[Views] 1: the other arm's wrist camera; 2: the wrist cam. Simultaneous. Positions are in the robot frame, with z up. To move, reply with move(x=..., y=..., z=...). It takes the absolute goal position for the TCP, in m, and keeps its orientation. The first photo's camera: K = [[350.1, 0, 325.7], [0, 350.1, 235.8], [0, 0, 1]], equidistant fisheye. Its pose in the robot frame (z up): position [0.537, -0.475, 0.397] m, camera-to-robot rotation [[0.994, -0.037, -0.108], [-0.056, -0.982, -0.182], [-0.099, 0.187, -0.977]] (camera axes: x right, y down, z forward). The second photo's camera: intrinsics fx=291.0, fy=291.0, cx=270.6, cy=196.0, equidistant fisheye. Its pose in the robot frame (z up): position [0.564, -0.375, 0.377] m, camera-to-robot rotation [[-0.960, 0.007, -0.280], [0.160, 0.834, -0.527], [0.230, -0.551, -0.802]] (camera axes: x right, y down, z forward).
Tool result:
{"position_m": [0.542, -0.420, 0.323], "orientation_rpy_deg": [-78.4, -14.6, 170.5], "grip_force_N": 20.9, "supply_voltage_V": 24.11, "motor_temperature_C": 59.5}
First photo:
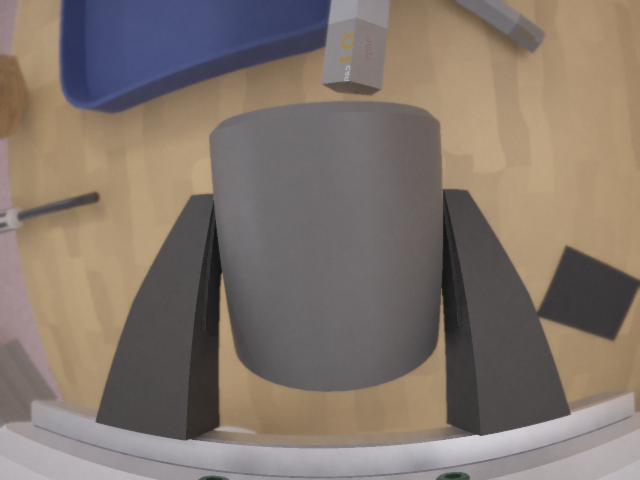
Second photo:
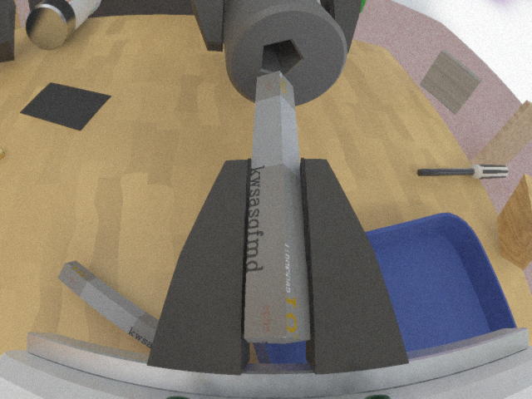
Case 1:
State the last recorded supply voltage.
24.11 V
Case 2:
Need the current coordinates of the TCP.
[0.542, -0.420, 0.323]
